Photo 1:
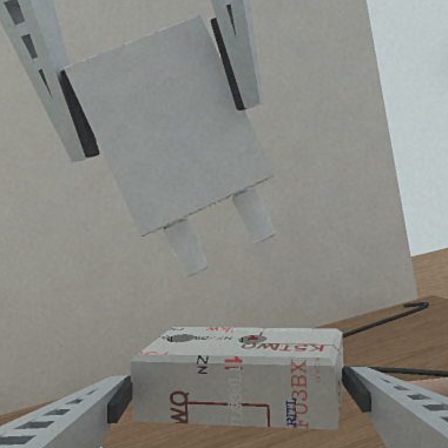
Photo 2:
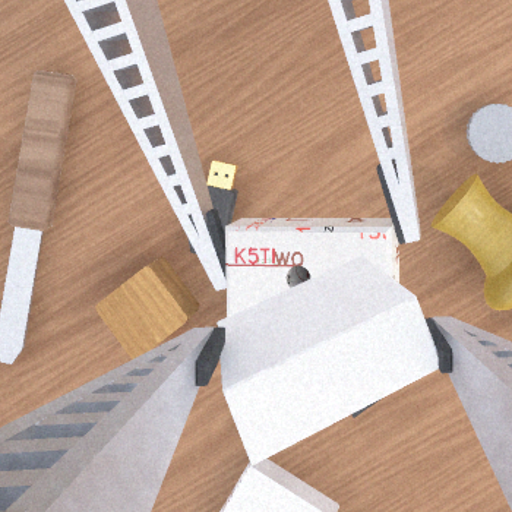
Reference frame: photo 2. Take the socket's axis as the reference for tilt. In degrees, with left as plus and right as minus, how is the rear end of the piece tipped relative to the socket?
-22.6°
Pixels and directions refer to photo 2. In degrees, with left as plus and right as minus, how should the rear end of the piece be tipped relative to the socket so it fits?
+22.6°
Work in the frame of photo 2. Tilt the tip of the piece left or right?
Right
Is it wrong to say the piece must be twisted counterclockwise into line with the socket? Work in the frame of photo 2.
Yes
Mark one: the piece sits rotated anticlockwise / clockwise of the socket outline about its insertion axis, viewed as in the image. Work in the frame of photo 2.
anticlockwise
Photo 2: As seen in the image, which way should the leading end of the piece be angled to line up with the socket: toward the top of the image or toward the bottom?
top
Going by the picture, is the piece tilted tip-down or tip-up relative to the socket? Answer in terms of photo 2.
tip-down
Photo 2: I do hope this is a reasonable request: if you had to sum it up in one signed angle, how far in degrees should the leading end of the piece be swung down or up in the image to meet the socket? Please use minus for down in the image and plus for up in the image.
+3.3°
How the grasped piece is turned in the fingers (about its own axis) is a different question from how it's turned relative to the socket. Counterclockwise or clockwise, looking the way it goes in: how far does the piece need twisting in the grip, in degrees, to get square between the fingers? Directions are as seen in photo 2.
clockwise, 20.6 degrees
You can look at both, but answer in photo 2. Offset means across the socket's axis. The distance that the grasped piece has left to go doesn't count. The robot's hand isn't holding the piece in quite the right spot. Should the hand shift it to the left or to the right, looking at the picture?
It should shift it to the right.
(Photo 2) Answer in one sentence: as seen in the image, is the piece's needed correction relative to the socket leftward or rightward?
Its needed correction is rightward.
